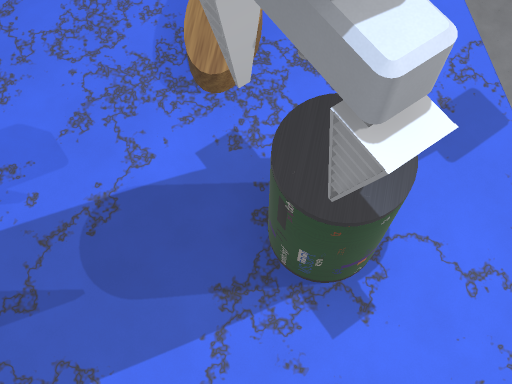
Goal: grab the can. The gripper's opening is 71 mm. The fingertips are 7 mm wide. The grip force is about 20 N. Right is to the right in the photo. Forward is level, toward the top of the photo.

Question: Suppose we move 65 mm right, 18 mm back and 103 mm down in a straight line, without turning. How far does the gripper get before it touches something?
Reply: About 25 mm
